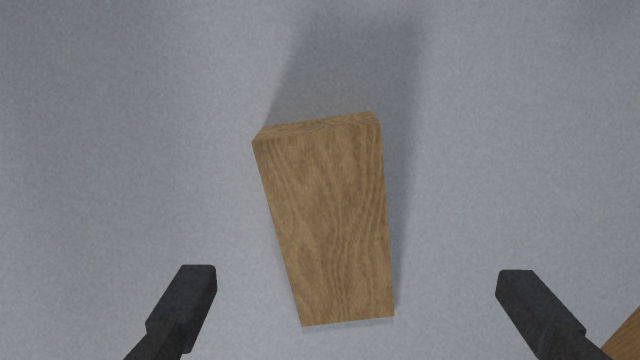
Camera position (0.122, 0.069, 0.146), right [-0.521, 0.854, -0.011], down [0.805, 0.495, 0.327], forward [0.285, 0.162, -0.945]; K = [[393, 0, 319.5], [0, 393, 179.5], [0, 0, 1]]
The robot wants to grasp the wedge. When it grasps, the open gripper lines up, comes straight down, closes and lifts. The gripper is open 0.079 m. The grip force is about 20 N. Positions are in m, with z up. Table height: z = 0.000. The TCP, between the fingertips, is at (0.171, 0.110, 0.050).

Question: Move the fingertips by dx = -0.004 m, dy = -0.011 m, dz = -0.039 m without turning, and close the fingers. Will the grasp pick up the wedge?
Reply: Yes

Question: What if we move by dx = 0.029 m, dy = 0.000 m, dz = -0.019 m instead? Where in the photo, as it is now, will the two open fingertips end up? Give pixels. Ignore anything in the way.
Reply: (193, 310) and (419, 314)

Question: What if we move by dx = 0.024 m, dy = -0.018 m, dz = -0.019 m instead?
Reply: (152, 275) and (385, 279)
